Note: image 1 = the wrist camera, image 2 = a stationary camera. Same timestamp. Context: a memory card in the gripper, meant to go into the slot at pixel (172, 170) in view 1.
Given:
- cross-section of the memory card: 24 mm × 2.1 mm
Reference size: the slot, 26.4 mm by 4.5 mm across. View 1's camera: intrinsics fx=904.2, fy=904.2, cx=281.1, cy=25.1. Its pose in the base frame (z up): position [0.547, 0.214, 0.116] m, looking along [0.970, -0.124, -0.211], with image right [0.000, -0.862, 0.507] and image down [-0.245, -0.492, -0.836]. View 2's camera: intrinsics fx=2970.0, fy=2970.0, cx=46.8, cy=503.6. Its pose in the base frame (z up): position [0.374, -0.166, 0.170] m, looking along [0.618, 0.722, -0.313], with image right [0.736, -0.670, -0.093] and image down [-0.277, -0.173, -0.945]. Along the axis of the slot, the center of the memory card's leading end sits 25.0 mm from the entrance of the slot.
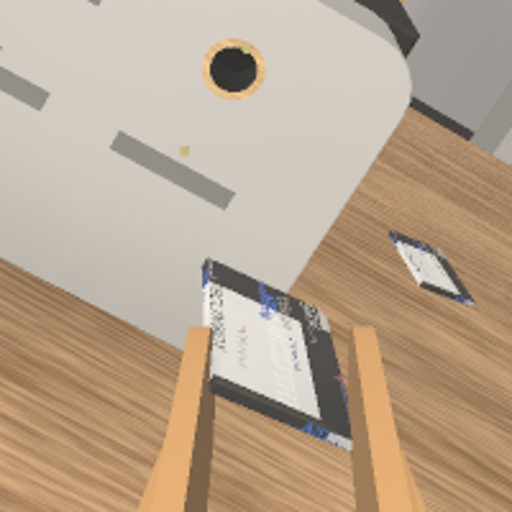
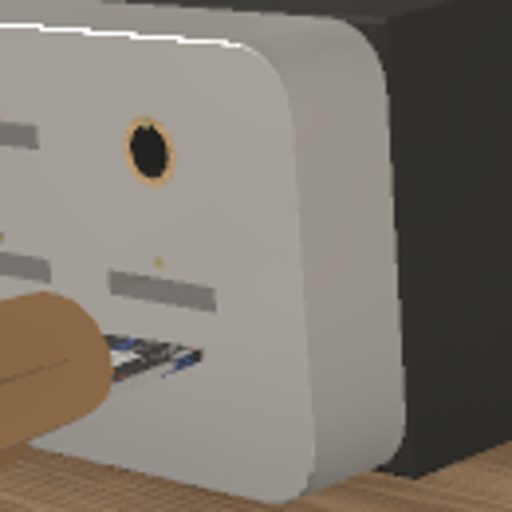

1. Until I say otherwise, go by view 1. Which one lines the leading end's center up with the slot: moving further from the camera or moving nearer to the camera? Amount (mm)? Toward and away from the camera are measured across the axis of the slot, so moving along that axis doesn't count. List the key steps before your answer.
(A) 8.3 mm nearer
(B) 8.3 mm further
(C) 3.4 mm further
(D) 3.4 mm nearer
View 1: leading end at (264, 288), slot at (172, 170)
View 2: leading end at (145, 345), slot at (161, 291)
Let g be the gap along the axis, d the offset away from view 1's camera, and s the offset to the right in view 1
s ≈ 20.2 mm
In view 1 it looks 15.3 mm out along the axis: 0.41 g + 0.9 d - 0.12 s = 15.3
In view 2 it looks 5.2 mm out along the axis: 0.75 g - 0.02 d - 0.66 s = 5.2
Solving: g = 24.9 mm, d = 8.3 mm
Answer: A
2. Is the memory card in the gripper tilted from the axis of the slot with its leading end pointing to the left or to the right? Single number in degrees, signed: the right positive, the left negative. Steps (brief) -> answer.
Leading end at (264, 288)
30 mm back along its center line: (282, 407)
If it were straight, that would be at (260, 399)
The difference has a component of 24.0 px to the right
At about 6.96 px/mm, that's 24.0 / 6.96 = 3.4 mm
Its tail end leans asin(3.4 / 30) = 7° that way, so its leading end points to the left
Answer: -7
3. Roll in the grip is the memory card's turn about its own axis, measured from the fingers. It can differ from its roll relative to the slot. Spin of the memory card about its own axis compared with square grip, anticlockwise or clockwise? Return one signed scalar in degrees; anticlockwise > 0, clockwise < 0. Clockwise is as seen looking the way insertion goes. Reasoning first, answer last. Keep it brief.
Across its leading end, its midline runs from (204, 261) to (321, 315)
Square in the fingers, that would run from (195, 293) to (331, 284)
So it's rolled about 31° clockwise
Answer: -31
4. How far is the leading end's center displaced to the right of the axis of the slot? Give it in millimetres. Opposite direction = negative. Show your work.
Leading end at (264, 288), slot at (172, 170)
Gap along the axis ≈ 25.0 mm
Pushed straight in, it lands at (266, 223)
Its miss has a component of 100.7 px to the right
Scale that way ≈ 4.99 px/mm
Offset = 100.7 / 4.99 = 20.2 mm
Answer: 20.2
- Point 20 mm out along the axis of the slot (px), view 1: (159, 216)
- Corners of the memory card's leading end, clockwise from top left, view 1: (207, 256), (324, 310), (318, 319), (201, 265)
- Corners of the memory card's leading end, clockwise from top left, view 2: (87, 331), (203, 347), (204, 360), (88, 343)
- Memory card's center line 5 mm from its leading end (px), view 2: (125, 353)
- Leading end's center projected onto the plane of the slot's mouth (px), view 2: (252, 309)
